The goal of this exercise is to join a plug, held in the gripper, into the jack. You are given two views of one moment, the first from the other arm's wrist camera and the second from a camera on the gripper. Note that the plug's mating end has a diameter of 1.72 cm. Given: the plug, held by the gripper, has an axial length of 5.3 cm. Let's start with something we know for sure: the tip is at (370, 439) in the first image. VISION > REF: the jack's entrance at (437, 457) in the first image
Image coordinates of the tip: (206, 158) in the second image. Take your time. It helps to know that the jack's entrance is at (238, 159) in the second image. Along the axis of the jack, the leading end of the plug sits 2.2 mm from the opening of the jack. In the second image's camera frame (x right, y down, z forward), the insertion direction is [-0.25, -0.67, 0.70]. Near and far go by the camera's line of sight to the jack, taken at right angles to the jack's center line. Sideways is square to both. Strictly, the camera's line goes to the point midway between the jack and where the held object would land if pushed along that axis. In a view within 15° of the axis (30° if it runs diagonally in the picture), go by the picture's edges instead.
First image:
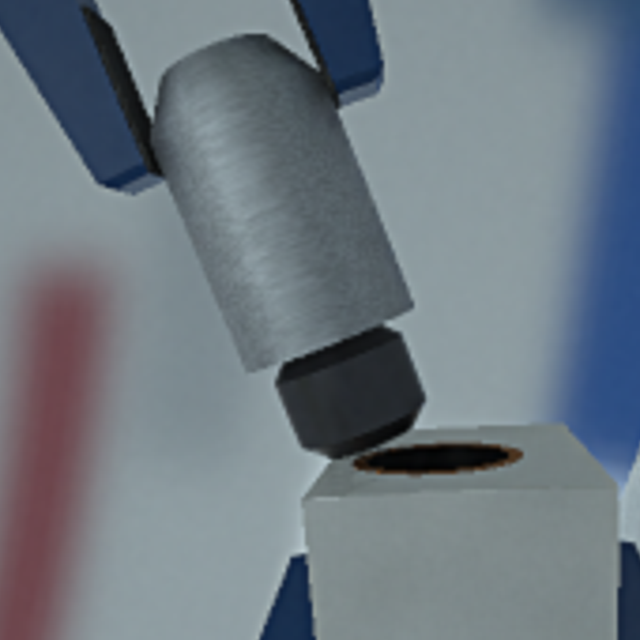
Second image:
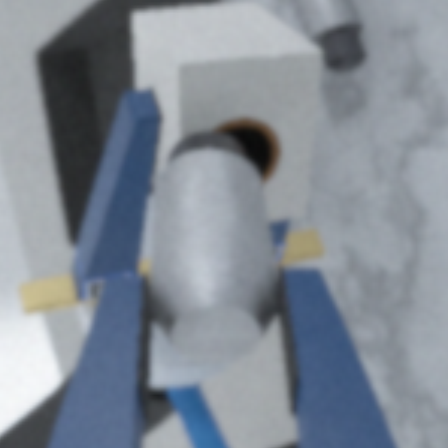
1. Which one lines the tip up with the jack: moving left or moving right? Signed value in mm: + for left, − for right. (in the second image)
-5.7

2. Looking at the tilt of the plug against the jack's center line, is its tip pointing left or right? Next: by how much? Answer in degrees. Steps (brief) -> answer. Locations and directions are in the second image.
Tip at (206, 158)
50 mm back along its center line: (215, 323)
If it were straight, that would be at (301, 299)
The difference has a component of 83.3 px left
At about 5.98 px/mm, that's 83.3 / 5.98 = 13.9 mm
Its back end leans asin(13.9 / 50) = 16° that way, so its tip points right
Final answer: 16° right

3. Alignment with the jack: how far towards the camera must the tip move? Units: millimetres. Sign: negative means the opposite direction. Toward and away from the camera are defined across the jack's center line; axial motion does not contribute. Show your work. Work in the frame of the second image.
The second image: tip at (206, 158), jack at (238, 159)
The first image: tip at (370, 439), jack at (437, 457)
Let g be the gap along the axis, d the offset away from the second image's camera, and s the offset to the right in the second image
s ≈ -5.7 mm
In the second image it looks -4.5 mm out along the axis: 0.59 g + 0.81 d + 0.02 s = -4.5
In the first image it looks 2.7 mm out along the axis: 0.98 g - 0.15 d + 0.09 s = 2.7
Solving: g = 2.2 mm, d = -7.0 mm
Final answer: -7.0
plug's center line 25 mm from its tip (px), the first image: (297, 257)
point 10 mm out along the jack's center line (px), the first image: (432, 377)
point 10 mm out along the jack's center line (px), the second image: (254, 180)
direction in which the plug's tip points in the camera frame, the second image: [0.03, -0.75, 0.66]
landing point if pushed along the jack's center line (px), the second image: (203, 153)
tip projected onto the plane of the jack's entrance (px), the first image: (371, 456)

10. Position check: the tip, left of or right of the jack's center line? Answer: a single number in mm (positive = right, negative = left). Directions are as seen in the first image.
-8.3

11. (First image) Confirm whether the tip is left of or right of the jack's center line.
left

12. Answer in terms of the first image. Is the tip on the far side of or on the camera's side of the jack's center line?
far side

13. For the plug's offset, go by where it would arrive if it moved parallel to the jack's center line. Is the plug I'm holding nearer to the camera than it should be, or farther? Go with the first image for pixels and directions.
It's farther than it should be.
